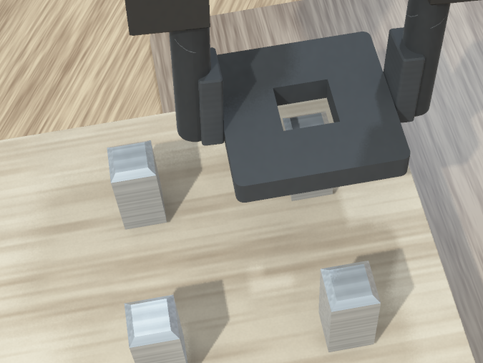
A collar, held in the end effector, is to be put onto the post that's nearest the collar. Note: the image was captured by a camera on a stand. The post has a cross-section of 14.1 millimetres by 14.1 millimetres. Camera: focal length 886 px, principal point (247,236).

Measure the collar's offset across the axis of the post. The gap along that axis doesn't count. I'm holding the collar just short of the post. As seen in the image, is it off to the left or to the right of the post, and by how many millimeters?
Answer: To the left, 1.0 mm
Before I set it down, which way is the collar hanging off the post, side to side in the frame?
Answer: Left
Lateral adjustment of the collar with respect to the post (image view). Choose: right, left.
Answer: Right
